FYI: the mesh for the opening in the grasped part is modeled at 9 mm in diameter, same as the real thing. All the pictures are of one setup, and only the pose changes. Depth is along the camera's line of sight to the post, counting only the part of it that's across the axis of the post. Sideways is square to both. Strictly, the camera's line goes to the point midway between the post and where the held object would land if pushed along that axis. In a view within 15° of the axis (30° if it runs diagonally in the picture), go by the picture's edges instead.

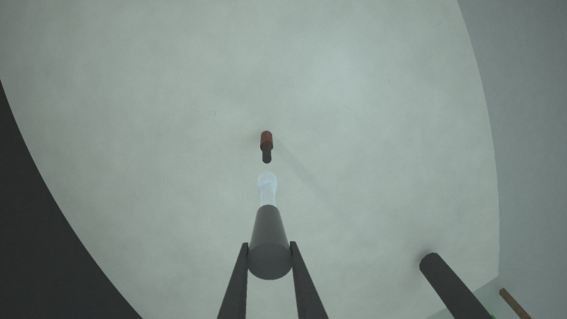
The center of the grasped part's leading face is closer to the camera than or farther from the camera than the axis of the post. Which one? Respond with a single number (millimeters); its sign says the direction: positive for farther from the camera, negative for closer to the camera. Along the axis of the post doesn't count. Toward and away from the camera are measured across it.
2.4
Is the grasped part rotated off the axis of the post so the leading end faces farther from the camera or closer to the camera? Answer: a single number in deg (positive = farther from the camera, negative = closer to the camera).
2
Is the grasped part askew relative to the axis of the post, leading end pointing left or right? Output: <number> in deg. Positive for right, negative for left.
0
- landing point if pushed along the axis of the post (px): [266, 161]

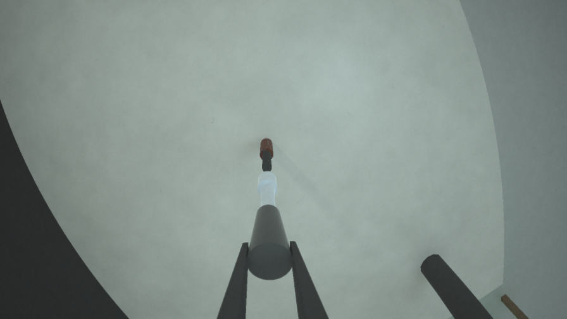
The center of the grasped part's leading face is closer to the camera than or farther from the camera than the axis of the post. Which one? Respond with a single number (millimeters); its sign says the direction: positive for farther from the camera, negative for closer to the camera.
0.0
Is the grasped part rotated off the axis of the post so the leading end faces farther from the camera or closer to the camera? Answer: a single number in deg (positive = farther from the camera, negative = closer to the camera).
0
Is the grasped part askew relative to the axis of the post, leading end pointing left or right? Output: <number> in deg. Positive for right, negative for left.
0
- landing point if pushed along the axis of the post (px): [266, 167]

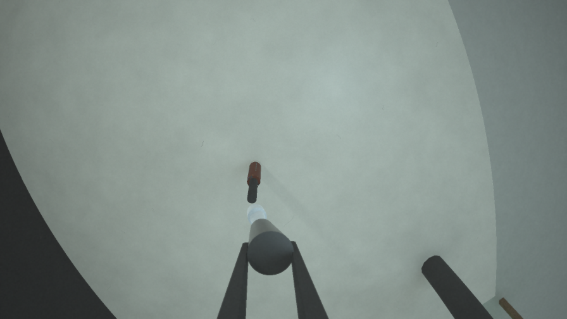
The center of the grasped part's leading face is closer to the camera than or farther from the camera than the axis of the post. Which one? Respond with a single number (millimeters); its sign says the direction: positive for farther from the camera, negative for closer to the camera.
-2.1
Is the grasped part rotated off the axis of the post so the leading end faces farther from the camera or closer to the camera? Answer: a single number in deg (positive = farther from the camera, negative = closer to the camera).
17
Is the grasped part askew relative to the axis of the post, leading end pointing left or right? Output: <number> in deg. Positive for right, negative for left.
-4
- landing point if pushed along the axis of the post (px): [256, 197]

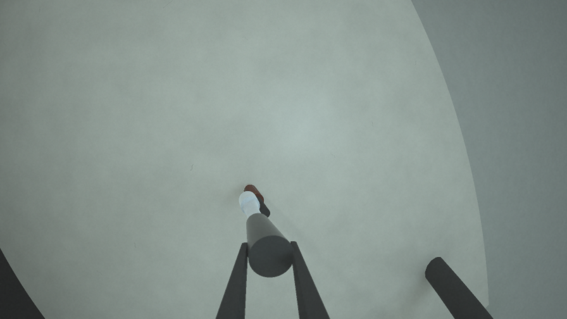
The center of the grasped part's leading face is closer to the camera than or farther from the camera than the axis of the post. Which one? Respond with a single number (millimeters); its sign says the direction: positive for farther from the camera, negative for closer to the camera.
-16.7
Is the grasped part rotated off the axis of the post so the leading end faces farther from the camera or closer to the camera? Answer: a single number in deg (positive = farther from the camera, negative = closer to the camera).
0
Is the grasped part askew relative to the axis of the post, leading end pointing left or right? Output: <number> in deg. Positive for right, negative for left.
1
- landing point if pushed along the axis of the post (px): [247, 199]

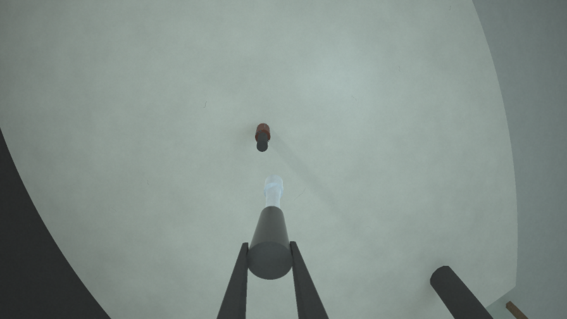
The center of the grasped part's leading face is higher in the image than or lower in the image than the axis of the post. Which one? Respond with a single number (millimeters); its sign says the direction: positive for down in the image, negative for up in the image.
27.5
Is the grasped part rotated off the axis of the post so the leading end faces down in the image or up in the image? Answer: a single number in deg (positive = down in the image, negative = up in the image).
0
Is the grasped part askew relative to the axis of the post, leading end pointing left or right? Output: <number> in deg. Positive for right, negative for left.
3
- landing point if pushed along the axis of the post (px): [273, 182]

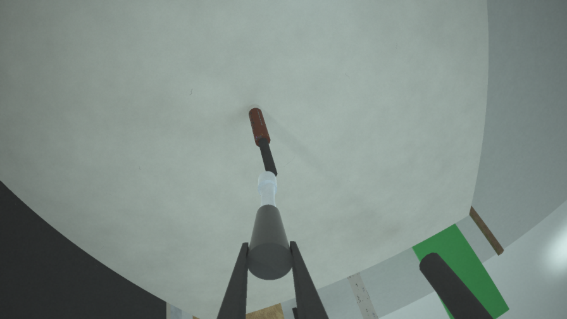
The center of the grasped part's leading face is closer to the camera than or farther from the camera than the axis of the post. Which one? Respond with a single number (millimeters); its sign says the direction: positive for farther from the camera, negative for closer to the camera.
-1.6
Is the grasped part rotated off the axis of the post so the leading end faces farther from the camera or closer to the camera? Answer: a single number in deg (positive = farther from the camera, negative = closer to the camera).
25
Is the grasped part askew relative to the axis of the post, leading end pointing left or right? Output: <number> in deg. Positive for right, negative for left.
4
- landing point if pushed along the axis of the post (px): [265, 174]
